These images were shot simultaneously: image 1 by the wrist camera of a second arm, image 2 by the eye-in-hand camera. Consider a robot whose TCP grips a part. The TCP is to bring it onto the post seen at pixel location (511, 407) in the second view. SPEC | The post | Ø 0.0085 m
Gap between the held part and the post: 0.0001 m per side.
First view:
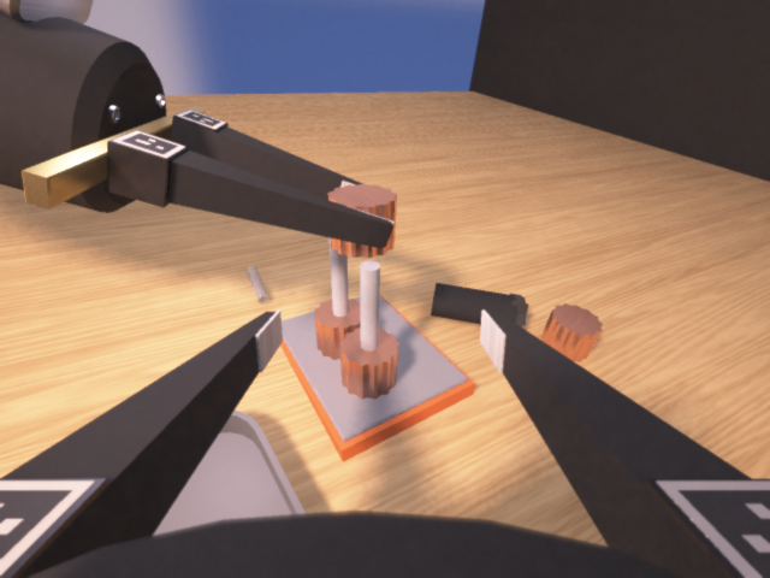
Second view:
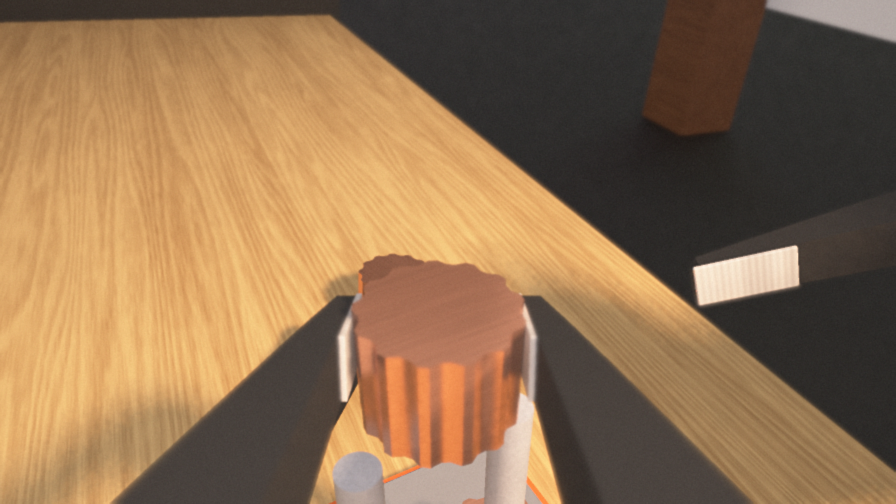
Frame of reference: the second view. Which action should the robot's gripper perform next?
Shift the part 13.4 mm to the right and 3.9 mm away from the viewer. Then slide it straight on.
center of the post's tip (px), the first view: (370, 265)
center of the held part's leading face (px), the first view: (362, 243)
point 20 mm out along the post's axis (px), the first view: (370, 221)
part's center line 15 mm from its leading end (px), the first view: (362, 211)
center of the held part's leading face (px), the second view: (439, 404)
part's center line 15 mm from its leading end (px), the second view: (439, 341)
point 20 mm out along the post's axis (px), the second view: (517, 325)
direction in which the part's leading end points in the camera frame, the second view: [0.00, 0.84, 0.55]
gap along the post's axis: 3.9 mm
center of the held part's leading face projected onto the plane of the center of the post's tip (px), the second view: (439, 419)
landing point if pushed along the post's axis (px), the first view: (362, 250)

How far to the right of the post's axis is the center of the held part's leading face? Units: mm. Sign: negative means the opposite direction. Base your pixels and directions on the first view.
-3.3
